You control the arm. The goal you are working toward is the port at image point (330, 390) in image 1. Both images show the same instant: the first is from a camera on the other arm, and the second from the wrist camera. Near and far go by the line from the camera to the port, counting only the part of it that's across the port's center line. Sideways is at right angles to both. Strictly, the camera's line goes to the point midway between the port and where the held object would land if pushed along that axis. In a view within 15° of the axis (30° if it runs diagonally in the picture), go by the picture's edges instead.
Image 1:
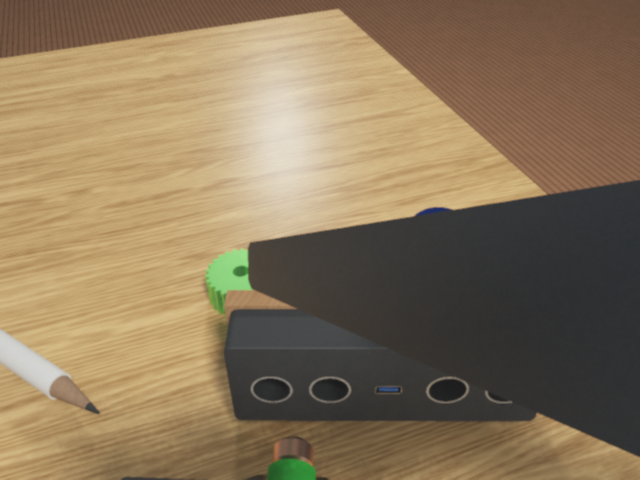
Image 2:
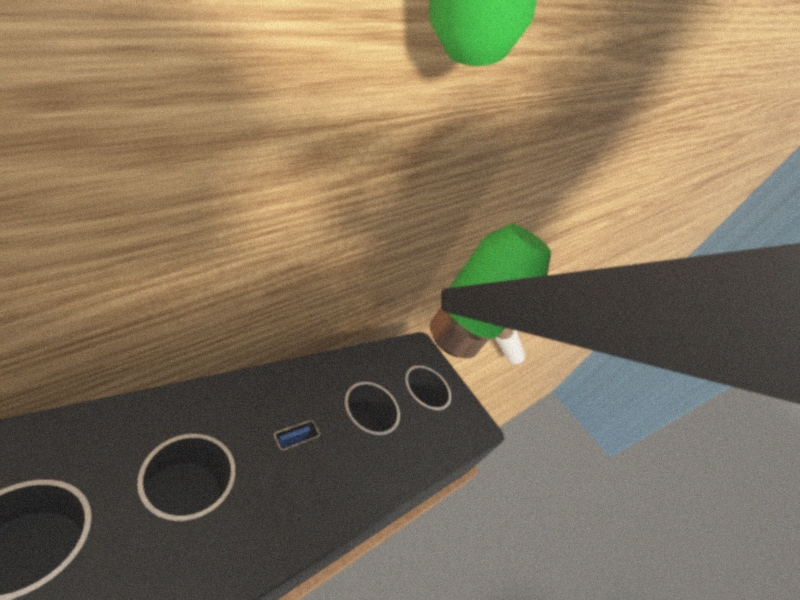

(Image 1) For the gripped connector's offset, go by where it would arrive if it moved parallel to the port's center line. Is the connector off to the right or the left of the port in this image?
The left
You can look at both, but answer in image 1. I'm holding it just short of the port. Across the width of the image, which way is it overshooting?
To the left.
